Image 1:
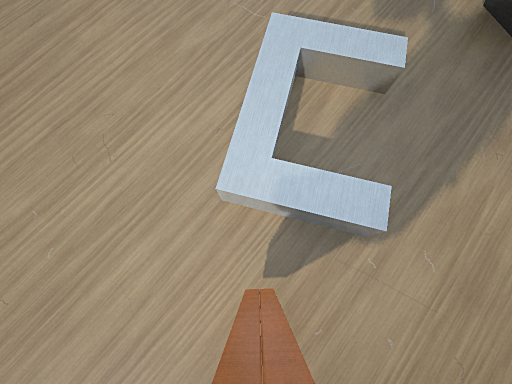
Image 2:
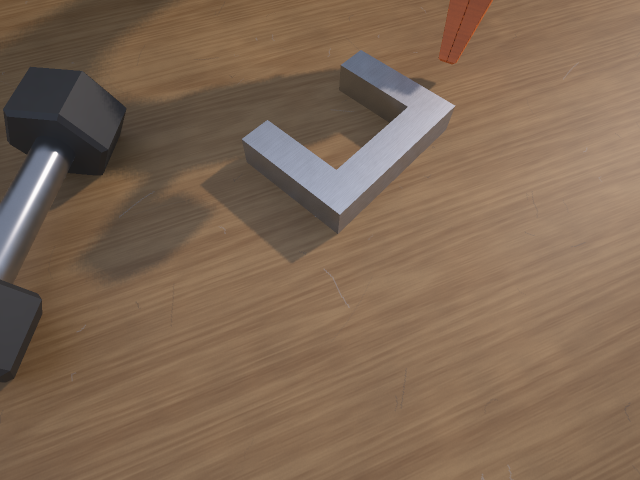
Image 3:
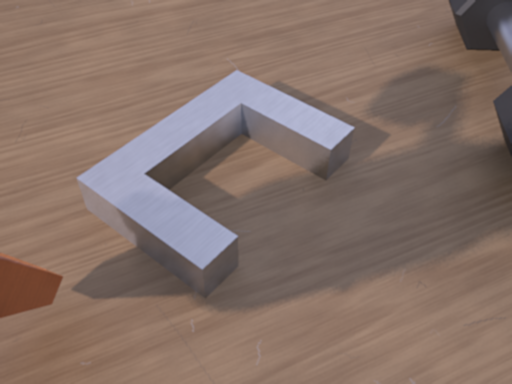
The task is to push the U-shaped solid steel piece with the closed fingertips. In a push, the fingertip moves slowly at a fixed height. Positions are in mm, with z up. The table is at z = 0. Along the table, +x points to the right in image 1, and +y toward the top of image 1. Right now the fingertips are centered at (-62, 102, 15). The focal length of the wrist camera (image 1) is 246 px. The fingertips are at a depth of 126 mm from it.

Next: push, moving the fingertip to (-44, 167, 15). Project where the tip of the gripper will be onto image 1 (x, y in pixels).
(288, 178)

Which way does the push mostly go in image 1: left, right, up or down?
up

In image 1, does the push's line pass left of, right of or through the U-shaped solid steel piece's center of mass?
Through it

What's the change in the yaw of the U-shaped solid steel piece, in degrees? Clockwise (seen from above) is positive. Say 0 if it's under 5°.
0

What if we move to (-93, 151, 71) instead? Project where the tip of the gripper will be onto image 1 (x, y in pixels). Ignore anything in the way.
(170, 168)

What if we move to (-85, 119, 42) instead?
(204, 264)

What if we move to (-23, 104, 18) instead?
(337, 296)

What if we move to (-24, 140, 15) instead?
(327, 224)
